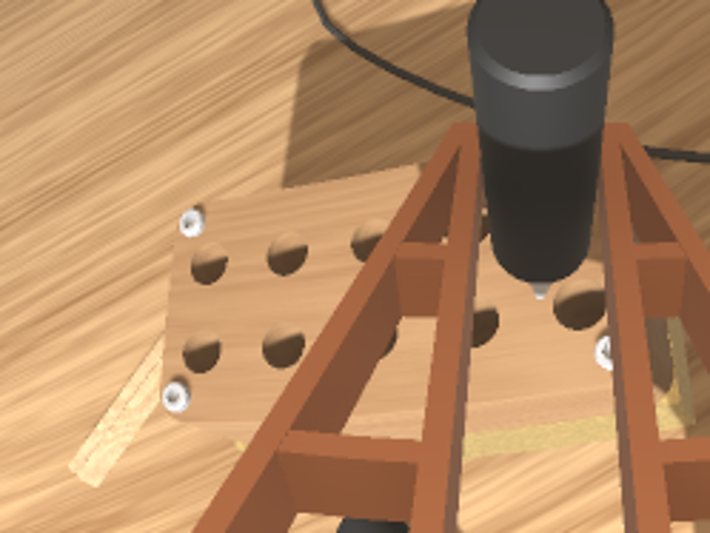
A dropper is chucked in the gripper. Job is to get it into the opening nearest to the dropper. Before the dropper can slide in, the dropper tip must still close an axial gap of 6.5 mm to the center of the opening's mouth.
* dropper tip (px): (540, 295)
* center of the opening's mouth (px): (580, 303)
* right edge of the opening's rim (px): (607, 300)
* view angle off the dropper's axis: 19°
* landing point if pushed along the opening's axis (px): (551, 304)
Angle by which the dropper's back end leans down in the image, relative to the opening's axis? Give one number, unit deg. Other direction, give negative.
-2
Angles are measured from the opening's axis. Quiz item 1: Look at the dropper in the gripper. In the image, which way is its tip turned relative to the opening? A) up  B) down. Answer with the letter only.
B
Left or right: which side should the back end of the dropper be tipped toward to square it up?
Left
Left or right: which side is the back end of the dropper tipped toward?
Right
